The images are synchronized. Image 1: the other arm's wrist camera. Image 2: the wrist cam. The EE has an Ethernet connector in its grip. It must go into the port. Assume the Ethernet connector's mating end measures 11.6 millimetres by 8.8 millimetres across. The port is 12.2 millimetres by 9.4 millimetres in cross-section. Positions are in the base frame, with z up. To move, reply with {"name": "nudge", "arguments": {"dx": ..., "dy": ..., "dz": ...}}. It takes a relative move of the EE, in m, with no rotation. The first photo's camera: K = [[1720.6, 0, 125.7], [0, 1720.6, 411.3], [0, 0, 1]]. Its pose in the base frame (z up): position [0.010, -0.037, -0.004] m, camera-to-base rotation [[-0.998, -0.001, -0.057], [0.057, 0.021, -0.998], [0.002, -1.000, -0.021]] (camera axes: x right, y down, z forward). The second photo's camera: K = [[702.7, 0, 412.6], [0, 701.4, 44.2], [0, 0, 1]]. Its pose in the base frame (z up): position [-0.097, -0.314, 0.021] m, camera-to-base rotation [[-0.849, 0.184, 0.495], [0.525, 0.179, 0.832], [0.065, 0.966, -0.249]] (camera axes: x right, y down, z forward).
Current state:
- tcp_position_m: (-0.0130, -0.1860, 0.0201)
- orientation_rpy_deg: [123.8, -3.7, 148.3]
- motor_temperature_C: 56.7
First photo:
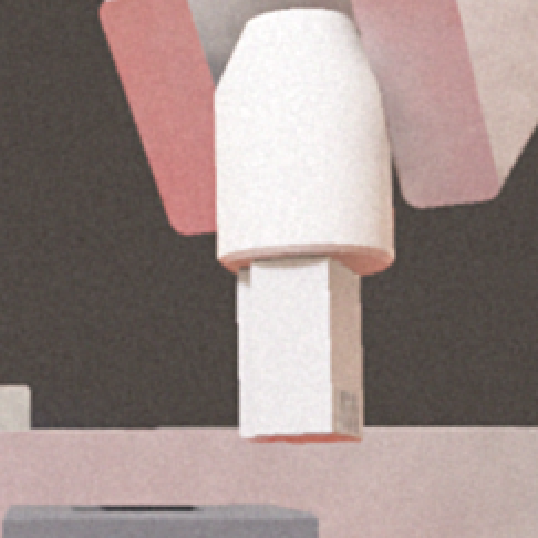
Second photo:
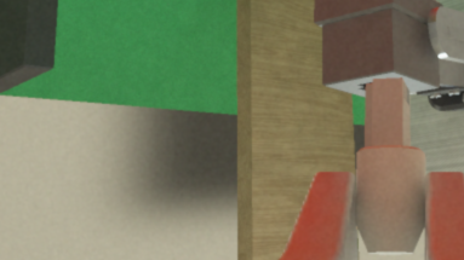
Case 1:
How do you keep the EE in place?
{"name": "nudge", "arguments": {"dx": 0.0000, "dy": 0.0000, "dz": 0.0000}}
